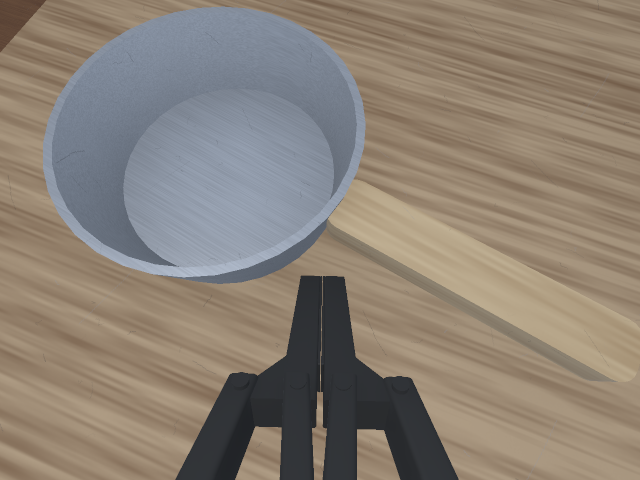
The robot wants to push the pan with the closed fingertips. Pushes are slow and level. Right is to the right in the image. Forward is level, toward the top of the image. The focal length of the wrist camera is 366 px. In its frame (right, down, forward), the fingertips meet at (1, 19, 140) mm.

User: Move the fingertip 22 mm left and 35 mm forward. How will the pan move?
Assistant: It slides along with almost no turn.

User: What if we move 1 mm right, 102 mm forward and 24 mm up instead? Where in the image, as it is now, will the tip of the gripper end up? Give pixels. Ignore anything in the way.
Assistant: (325, 36)

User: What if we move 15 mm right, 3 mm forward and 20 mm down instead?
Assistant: (355, 292)
